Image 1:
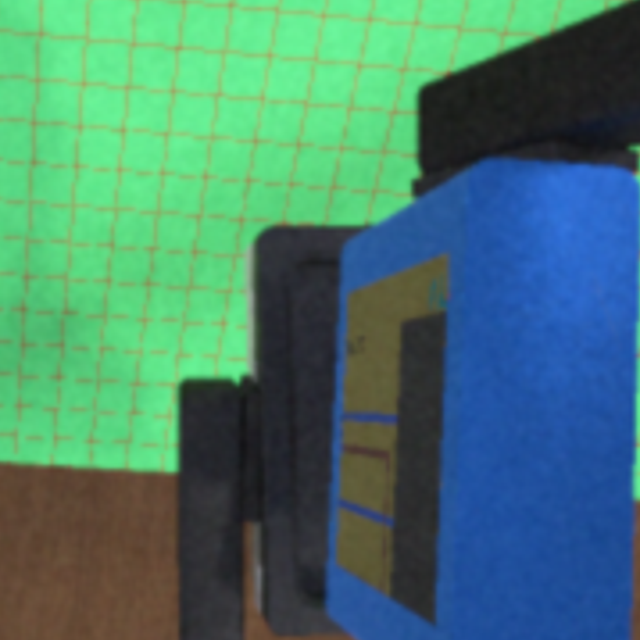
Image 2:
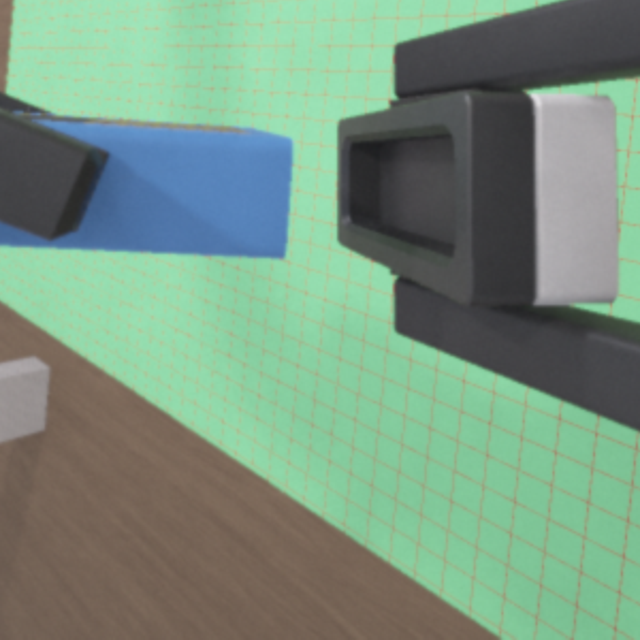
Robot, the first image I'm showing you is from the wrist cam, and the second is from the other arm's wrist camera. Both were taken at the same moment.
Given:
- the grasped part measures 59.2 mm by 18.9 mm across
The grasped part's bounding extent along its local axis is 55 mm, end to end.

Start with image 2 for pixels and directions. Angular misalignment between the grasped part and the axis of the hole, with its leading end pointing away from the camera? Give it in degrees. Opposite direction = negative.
-1
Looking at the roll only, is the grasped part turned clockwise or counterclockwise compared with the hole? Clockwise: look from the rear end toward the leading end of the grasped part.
clockwise
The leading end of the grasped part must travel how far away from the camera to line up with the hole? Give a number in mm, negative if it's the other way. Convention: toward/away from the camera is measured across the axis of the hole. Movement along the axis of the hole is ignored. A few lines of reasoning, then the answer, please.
Leading end at [263, 179], hole at [384, 187]
Gap along the axis ≈ 24.4 mm
Pushed straight in, it lands at [384, 180]
Its miss has a component of 0.6 px away from the camera
Scale that way ≈ 1.69 px/mm
Offset = 0.6 / 1.69 = 0.4 mm
So: -0.4
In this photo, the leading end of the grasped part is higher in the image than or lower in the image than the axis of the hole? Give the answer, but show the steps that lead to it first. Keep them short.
Leading end at [263, 179], hole at [384, 187]
Gap along the axis ≈ 24.4 mm
Pushed straight in, it lands at [384, 180]
Its miss has a component of 7.6 px up in the image
Scale that way ≈ 5.03 px/mm
Offset = 7.6 / 5.03 = 1.5 mm
So: higher
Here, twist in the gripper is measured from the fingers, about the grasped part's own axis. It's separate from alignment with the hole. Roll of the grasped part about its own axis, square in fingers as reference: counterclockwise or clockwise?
clockwise
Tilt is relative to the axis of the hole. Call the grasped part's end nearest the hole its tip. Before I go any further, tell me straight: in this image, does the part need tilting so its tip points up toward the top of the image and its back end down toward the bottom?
Yes
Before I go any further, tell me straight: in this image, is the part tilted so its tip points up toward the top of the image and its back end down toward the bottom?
No
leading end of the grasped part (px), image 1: [394, 430]
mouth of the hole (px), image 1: [352, 427]
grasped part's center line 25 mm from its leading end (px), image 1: [449, 434]
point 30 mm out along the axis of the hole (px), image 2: [235, 187]
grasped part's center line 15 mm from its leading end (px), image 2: [186, 175]
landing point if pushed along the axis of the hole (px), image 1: [361, 424]
